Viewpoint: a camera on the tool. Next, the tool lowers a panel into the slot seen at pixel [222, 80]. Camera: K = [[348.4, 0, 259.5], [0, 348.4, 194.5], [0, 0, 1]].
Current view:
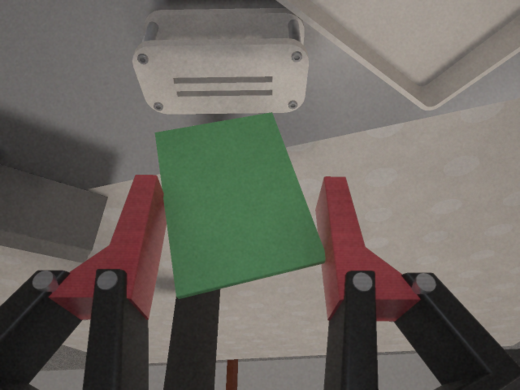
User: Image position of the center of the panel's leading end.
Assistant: [215, 124]

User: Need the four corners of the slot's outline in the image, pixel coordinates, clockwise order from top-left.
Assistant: [172, 78], [272, 76], [272, 82], [174, 83]

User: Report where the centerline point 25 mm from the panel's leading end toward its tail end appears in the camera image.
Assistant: [228, 177]

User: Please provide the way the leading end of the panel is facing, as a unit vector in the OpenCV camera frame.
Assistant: [-0.25, -0.82, 0.51]

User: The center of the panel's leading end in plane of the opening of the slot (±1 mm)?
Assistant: no

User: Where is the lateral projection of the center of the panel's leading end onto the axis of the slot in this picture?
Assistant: [217, 138]

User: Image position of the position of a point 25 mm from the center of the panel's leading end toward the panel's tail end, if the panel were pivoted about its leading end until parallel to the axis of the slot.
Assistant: [209, 177]

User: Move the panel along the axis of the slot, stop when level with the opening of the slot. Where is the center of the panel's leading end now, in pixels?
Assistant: [221, 65]

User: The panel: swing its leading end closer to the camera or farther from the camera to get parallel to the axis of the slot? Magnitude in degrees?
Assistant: 1 degree farther

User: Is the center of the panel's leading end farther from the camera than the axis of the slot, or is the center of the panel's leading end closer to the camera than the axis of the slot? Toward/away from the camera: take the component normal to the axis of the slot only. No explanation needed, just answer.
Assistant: closer

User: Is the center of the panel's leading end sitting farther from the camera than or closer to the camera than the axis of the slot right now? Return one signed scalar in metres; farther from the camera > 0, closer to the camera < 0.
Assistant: -0.0076

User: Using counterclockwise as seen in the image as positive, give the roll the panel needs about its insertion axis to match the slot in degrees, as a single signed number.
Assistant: 2

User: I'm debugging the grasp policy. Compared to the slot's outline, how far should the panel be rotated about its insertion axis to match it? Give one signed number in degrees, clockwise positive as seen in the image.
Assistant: -2°

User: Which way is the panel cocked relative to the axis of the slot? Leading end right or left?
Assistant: left

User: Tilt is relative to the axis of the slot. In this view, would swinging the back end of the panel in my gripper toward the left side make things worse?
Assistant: No
